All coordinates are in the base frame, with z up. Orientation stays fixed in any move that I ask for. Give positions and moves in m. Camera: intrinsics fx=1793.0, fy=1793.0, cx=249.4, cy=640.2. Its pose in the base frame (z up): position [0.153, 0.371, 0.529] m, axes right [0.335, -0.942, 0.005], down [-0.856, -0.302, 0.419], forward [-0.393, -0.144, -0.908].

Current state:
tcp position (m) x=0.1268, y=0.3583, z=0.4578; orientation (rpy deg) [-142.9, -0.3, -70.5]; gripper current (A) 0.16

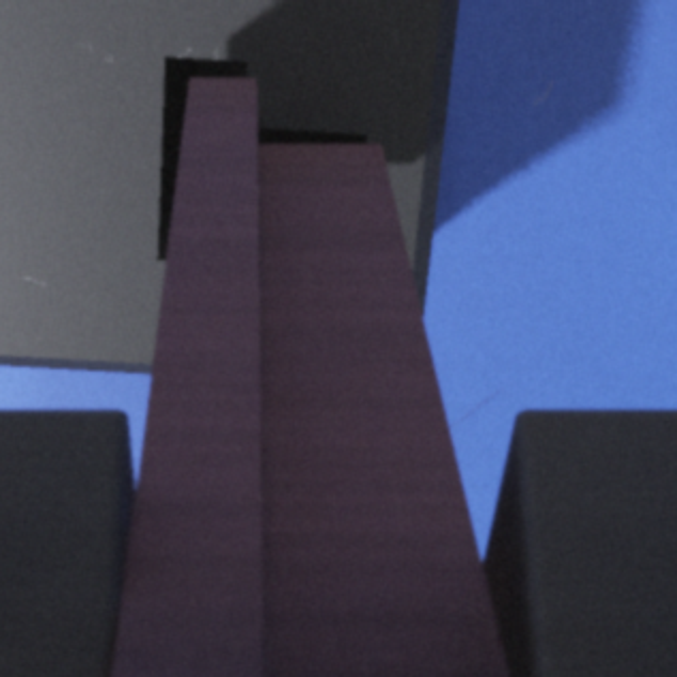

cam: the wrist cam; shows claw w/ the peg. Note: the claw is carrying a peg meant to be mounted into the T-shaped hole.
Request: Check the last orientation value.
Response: [-142.9, -0.3, -70.5]
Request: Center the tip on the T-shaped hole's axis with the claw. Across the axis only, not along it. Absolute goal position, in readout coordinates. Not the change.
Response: x=0.1256, y=0.3597, z=0.4577
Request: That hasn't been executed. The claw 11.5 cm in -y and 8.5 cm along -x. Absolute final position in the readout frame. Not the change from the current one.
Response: x=0.0418, y=0.2433, z=0.4578
